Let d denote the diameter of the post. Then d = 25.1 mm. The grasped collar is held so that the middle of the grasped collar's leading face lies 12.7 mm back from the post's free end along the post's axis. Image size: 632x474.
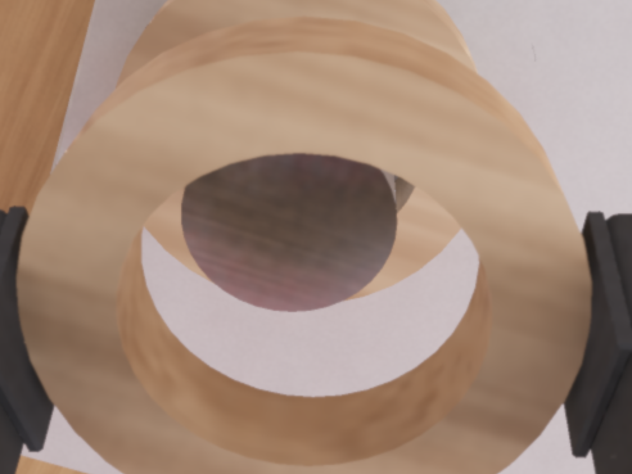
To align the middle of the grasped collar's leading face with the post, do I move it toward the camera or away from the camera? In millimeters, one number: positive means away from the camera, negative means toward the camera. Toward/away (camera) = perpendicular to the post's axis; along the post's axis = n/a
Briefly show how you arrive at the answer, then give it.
Leading end at (310, 262), post at (289, 221)
Gap along the axis ≈ 12.7 mm
Pushed straight on, it lands at (316, 201)
Its miss has a component of 23.1 px toward the camera
Scale that way ≈ 7.62 px/mm
Offset = 23.1 / 7.62 = 3.0 mm
So: +3.0
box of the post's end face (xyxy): [181, 122, 397, 311]
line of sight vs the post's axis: 30°
